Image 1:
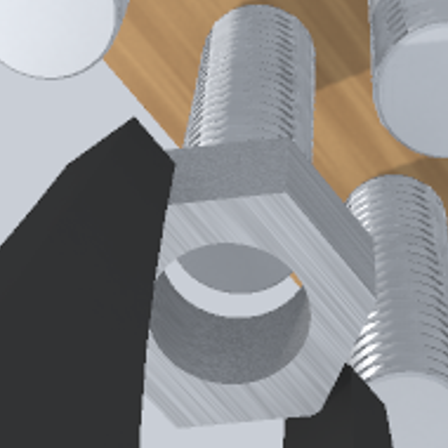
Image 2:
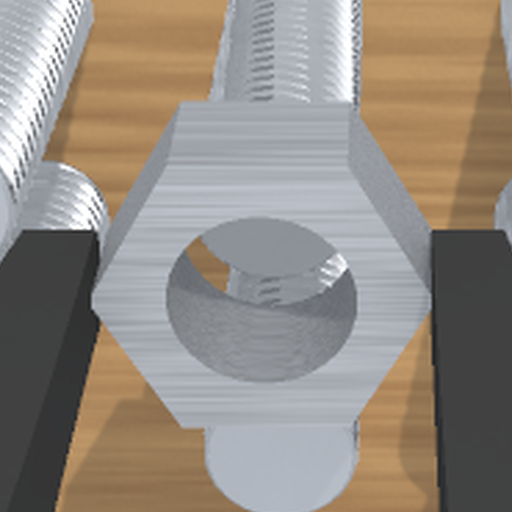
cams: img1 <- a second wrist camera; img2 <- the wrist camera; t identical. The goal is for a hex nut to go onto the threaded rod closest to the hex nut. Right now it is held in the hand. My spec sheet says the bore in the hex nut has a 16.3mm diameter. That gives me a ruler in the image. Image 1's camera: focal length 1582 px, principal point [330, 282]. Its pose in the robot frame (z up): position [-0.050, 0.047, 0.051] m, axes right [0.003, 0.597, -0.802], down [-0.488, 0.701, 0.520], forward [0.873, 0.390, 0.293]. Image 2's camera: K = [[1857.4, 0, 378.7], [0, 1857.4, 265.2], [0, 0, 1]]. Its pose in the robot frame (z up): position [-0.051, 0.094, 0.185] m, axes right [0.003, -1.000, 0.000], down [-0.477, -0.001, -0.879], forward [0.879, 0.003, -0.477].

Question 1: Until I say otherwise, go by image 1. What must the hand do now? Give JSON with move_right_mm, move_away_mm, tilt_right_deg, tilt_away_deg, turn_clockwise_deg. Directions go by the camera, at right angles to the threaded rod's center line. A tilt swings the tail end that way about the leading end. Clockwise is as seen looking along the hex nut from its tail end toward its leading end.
{"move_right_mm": 0.0, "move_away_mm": 0.0, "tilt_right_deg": 0, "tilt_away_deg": 0, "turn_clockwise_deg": 0}
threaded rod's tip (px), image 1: [238, 234]
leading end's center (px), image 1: [236, 252]
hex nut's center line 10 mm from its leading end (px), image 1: [231, 297]
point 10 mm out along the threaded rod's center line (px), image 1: [233, 279]
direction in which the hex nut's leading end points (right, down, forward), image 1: [0.00, -0.48, 0.88]
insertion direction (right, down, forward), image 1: [0.00, -0.49, 0.87]
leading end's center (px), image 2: [269, 227]
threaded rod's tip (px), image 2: [272, 208]
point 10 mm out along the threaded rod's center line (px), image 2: [266, 259]
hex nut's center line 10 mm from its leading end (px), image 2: [264, 281]
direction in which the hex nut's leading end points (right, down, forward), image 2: [0.00, -0.48, 0.88]
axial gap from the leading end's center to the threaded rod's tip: 3.9 mm
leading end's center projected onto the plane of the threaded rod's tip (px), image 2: [272, 208]
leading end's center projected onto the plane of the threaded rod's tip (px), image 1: [238, 235]
